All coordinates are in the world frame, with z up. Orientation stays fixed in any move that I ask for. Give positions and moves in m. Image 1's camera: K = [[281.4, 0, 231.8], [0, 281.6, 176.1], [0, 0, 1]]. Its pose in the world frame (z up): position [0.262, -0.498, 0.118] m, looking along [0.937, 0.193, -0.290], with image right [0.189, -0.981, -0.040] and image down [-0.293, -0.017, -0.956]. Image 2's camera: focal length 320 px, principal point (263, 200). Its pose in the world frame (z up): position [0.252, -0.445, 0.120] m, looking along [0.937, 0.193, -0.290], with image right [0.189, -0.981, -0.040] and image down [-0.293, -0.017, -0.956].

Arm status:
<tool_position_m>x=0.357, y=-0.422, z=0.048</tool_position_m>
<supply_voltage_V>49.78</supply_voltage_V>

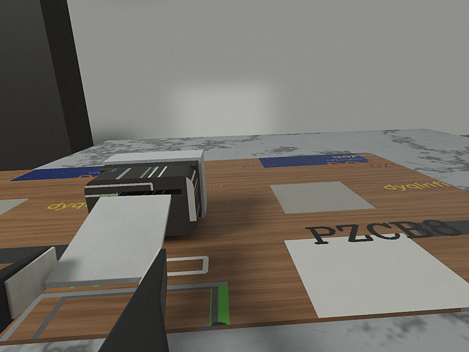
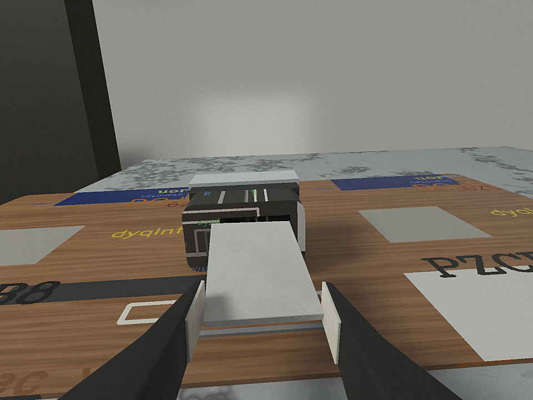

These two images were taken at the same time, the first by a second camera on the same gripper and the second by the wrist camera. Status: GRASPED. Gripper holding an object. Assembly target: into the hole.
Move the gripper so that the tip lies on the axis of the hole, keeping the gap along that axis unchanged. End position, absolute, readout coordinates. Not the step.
x=0.358, y=-0.425, z=0.042
